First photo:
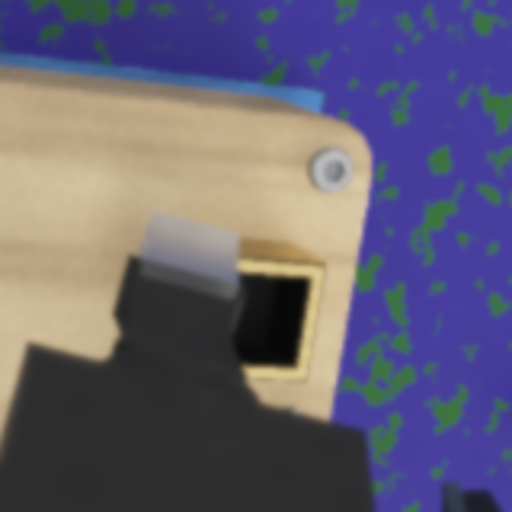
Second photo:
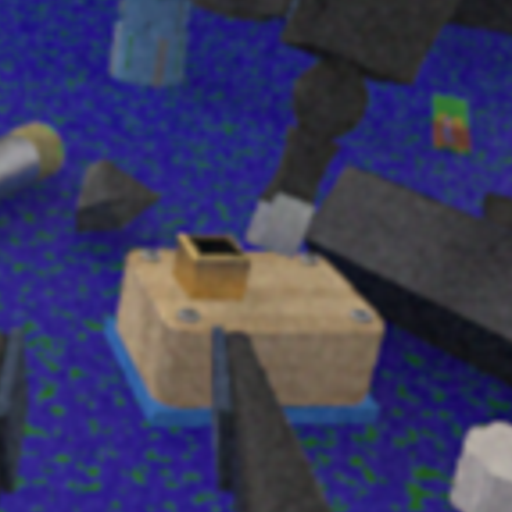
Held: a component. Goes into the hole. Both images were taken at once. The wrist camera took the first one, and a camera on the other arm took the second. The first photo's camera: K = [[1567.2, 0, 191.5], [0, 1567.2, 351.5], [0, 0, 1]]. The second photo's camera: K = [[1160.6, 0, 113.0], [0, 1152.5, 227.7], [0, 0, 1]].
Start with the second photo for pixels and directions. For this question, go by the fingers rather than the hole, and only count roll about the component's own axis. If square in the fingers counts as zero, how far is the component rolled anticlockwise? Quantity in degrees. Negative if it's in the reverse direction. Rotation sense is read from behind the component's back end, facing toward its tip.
-18
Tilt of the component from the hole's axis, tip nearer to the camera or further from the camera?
nearer
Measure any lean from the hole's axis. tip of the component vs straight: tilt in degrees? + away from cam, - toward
-19°
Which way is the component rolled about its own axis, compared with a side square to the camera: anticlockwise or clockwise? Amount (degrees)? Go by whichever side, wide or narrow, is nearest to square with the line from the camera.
Can't tell exactly from this view: probably between 3° anticlockwise and 44° anticlockwise. I'd look again from closer, or from another side.
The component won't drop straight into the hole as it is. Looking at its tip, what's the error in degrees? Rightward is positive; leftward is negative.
-11°
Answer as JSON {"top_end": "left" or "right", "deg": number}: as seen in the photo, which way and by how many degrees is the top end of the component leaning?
{"top_end": "right", "deg": 11}
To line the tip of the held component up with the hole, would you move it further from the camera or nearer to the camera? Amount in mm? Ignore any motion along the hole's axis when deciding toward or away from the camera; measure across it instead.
1.4 mm further
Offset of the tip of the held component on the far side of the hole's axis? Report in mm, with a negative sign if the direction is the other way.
-1.4
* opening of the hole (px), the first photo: [260, 320]
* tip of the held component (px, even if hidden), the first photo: [183, 260]
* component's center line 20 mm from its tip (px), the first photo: [175, 350]
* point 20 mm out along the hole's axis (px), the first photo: [335, 375]
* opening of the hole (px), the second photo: [215, 246]
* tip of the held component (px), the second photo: [268, 249]
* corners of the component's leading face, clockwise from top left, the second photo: [245, 239], [278, 252], [291, 259], [258, 246]
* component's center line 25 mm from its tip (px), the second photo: [310, 146]
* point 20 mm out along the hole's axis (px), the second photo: [230, 164]
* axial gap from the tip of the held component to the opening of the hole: 2.4 mm
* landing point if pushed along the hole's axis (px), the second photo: [266, 258]
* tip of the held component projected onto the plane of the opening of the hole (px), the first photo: [176, 254]
